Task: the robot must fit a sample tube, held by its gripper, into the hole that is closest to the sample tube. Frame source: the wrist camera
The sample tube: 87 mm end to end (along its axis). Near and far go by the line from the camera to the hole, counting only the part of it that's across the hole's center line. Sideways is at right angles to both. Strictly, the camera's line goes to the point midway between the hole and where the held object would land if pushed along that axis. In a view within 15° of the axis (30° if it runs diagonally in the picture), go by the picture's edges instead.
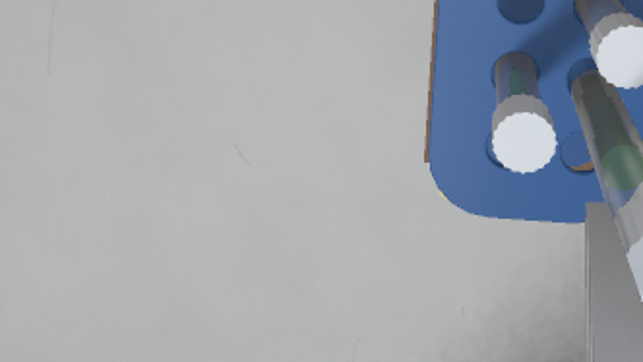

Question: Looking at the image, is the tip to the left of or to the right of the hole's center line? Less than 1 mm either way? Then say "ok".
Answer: ok
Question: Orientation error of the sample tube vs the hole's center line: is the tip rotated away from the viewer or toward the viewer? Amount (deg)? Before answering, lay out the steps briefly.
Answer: Tip at (592, 89)
50 mm back along its center line: (625, 171)
If it were straight, that would be at (625, 171)
The difference has a component of 0.0 px toward the viewer
At about 5.73 px/mm, that's 0.0 / 5.73 = 0.0 mm
Its tail end leans asin(0.0 / 50) = 0° that way
=> 0°
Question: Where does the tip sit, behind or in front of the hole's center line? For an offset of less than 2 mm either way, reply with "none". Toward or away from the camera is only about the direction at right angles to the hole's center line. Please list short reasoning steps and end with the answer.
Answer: Tip at (592, 89), hole at (590, 80)
Gap along the axis ≈ 17.7 mm
Pushed straight in, it lands at (584, 68)
Its miss has a component of 13.2 px toward the viewer
Scale that way ≈ 4.18 px/mm
Offset = 13.2 / 4.18 = 3.2 mm
=> in front
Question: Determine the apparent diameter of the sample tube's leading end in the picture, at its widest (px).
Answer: 40 px
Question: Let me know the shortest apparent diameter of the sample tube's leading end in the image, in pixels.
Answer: 38 px
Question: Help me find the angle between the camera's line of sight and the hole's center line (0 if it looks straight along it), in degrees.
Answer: 16°
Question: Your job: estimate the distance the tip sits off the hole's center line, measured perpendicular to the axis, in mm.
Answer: 3.2 mm
